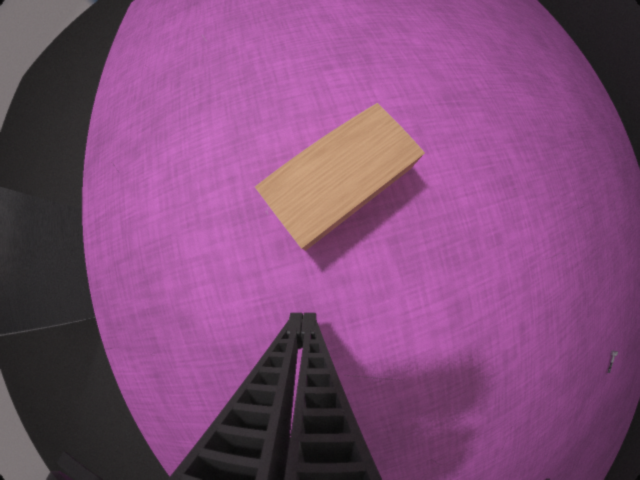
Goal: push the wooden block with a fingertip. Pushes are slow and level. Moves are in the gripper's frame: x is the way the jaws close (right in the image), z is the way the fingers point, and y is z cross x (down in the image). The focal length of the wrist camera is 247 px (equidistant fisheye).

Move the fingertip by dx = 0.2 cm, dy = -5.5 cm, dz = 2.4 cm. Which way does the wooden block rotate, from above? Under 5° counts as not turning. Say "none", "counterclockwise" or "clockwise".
clockwise

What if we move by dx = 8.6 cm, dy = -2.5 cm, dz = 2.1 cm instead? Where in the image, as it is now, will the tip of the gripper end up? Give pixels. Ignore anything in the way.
(465, 247)

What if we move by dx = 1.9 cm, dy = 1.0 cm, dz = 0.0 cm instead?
(345, 336)
